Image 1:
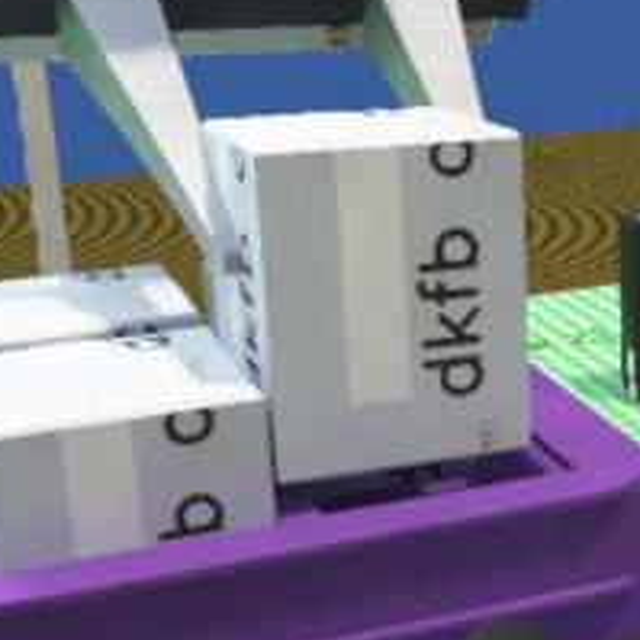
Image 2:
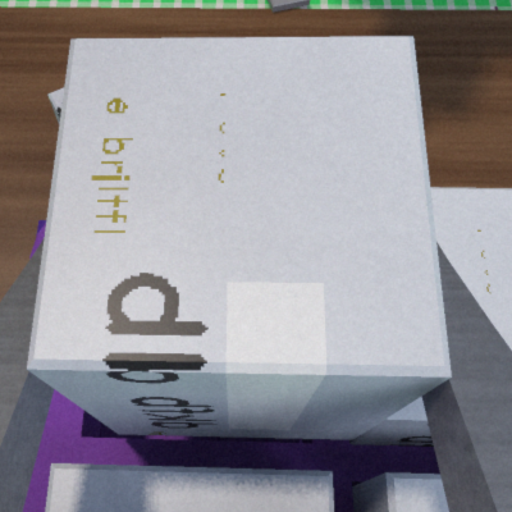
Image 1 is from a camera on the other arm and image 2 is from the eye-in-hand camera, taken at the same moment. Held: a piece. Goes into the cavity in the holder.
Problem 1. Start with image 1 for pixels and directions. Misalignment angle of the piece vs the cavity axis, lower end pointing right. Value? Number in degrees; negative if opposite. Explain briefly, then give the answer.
Lower end at [373, 434]
50 mm back along its center line: [355, 134]
If it were straight, that would be at [351, 136]
The difference has a component of 4.3 px right
At about 6.39 px/mm, that's 4.3 / 6.39 = 0.7 mm
Its top leans asin(0.7 / 50) = 1° that way, so its lower end points left
=> -1

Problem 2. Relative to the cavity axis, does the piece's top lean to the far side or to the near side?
Far side

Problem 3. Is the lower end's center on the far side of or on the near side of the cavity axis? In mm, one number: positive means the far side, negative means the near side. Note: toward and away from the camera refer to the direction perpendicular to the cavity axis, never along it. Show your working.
Image 1: lower end at [373, 434], cavity at [414, 450]
Image 2: lower end at [236, 326], cavity at [200, 330]
Let g be the gap along the axis, d the offset away from image 1's camera, and s the offset to the right in image 1
s ≈ -6.6 mm
In image 1 it looks 3.1 mm out along the axis: 0.94 g + 0.35 d = 3.1
In image 2 it looks 0.1 mm out along the axis: 0.33 g - 0.88 d + 0.34 s = 0.1
Solving: g = 3.8 mm, d = -1.3 mm
=> -1.3
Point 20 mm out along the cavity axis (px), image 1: [406, 336]
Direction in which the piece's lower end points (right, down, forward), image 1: [0.01, 0.96, 0.27]
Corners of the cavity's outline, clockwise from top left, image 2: [103, 232], [306, 236], [314, 443], [80, 437]
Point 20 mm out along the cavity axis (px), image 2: [197, 289]
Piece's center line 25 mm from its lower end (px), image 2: [236, 276]
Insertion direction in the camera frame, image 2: [0.01, 0.38, 0.93]
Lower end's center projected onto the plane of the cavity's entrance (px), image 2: [235, 333]
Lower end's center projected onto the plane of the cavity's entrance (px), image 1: [374, 455]

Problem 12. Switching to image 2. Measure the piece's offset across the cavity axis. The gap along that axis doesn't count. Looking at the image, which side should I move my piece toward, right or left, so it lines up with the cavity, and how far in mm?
Left, 6.7 mm

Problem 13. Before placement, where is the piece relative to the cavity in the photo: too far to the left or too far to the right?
It's too far to the right.

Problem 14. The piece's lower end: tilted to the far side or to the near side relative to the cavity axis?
Far side

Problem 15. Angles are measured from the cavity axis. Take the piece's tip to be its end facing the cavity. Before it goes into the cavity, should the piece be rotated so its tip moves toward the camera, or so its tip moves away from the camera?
It should be rotated so its tip moves toward the camera.
